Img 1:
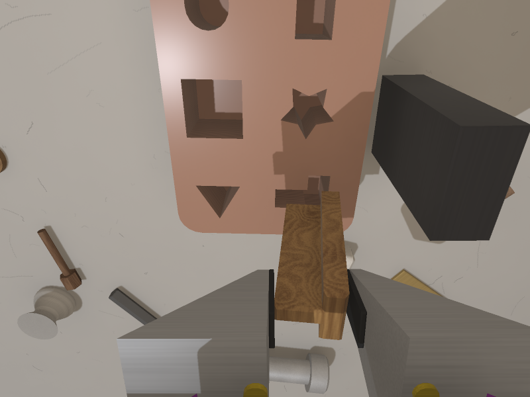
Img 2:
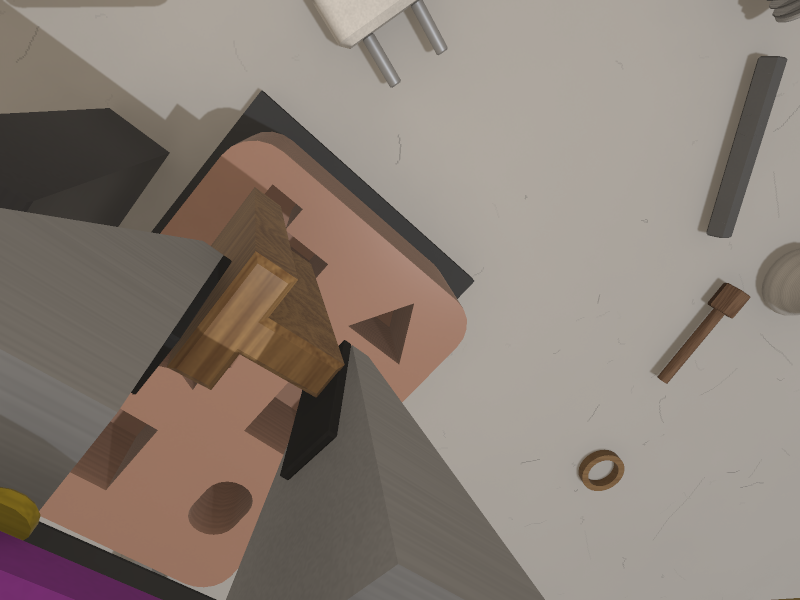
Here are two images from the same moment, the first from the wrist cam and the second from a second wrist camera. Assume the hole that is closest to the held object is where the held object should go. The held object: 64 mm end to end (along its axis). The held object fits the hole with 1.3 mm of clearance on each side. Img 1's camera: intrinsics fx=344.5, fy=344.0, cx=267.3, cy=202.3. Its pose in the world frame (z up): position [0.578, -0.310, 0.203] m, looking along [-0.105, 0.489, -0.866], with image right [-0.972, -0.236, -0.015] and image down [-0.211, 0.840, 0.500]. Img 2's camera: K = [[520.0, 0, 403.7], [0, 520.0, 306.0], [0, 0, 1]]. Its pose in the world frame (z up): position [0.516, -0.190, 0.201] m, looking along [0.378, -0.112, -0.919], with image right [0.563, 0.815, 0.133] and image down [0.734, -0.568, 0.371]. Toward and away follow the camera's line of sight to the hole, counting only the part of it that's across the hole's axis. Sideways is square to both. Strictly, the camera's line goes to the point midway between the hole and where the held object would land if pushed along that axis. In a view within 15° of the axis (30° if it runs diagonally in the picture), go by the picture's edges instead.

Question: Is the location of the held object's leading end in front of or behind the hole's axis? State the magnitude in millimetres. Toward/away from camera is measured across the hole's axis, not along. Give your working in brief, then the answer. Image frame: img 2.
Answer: Img 2: tip at (266,249), hole at (281,249)
Img 1: tip at (311,210), hole at (301,199)
Let g be the gap along the axis, d the offset away from img 2's camera, and s the offset to the right in img 2
s ≈ -4.0 mm
In img 2 it looks 1.2 mm out along the axis: 0.28 g + 0.96 d + 0.04 s = 1.2
In img 1 it looks 6.2 mm out along the axis: 0.5 g - 0.86 d + 0.13 s = 6.2
Solving: g = 10.6 mm, d = -1.7 mm
=> 1.7 mm in front
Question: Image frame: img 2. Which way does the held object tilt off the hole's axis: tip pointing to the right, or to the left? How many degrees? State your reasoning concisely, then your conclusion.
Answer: Tip at (266,249)
50 mm back along its center line: (271,319)
If it were straight, that would be at (237,319)
The difference has a component of 32.4 px to the right
At about 5.34 px/mm, that's 32.4 / 5.34 = 6.1 mm
Its back end leans asin(6.1 / 50) = 7° that way, so its tip points to the left
=> 7° left
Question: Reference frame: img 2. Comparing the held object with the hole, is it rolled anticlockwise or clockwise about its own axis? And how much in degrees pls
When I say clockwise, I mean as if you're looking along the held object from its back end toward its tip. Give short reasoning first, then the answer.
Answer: Across its tip, its midline runs from (231,225) to (298,271)
Matched to the hole, that would run from (232,224) to (298,272)
So it's rolled about 2° anticlockwise
=> 2° anticlockwise
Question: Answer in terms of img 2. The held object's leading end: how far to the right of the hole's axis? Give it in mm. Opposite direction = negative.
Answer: -4.0
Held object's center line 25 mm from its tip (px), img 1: (310,243)
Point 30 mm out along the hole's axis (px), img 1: (305,231)
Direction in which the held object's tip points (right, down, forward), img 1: [0.12, -0.56, 0.82]
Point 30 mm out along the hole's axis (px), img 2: (271,281)
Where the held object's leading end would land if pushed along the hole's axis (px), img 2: (270,239)
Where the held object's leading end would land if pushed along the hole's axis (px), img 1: (309,199)
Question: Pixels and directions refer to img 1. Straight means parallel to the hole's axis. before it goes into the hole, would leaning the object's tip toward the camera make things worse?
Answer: yes
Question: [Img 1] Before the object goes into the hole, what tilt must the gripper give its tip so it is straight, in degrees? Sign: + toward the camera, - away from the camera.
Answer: -3°
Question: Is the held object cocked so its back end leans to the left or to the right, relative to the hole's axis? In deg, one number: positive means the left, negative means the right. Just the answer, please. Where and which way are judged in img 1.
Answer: 7
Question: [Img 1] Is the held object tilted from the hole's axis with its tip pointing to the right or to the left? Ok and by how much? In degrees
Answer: 7° right
